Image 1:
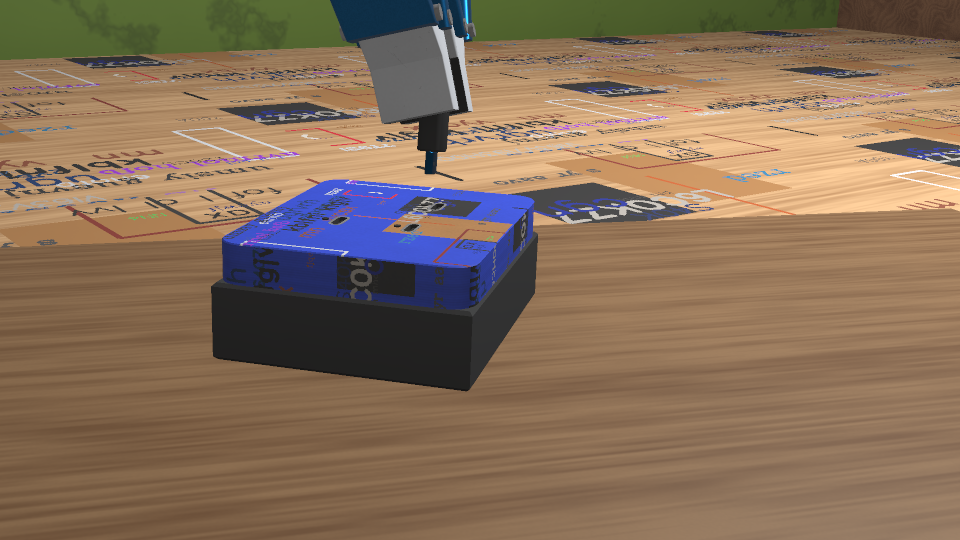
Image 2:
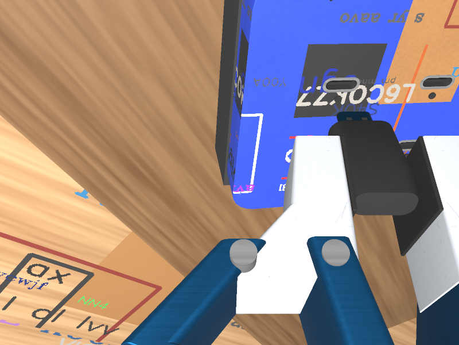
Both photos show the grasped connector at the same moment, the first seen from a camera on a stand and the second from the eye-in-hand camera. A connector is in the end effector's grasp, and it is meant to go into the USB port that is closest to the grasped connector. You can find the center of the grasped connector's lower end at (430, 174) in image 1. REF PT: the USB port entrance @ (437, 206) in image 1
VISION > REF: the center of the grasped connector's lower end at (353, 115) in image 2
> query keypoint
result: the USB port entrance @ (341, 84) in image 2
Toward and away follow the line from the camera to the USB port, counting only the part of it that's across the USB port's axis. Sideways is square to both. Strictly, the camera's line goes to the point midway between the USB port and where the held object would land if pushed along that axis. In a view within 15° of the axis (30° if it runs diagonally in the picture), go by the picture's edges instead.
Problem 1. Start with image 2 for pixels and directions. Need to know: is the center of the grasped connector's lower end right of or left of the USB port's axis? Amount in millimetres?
Left, 1.6 mm
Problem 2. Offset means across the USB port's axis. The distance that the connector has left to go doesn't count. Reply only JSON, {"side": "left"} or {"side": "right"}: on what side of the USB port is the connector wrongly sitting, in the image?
{"side": "left"}
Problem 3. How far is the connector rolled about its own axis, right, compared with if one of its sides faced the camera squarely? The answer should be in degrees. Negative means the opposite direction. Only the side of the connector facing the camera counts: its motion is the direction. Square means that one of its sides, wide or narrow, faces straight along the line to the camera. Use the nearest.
26
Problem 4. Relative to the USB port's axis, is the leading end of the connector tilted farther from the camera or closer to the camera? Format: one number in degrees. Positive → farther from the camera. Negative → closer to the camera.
6
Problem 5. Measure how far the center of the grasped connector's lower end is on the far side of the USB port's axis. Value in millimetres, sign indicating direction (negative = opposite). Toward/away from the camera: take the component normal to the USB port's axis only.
2.0
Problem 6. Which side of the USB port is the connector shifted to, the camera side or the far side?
The far side, 2.0 mm.
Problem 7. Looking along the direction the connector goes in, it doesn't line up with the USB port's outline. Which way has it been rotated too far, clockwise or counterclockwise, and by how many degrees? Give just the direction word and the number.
counterclockwise 4
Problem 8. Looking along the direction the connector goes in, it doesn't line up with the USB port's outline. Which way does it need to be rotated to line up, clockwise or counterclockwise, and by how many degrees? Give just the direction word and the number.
clockwise 4
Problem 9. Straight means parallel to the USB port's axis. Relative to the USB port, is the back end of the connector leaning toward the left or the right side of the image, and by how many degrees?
Toward the left side, 7 degrees
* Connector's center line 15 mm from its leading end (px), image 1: (433, 124)
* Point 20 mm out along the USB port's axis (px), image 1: (439, 142)
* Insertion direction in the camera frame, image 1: [-0.04, 0.96, 0.28]
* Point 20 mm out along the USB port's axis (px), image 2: (372, 131)
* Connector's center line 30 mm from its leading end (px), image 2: (384, 202)
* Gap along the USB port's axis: 10.0 mm
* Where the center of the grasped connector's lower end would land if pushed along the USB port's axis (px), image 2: (339, 93)
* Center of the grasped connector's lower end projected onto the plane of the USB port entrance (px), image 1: (429, 206)
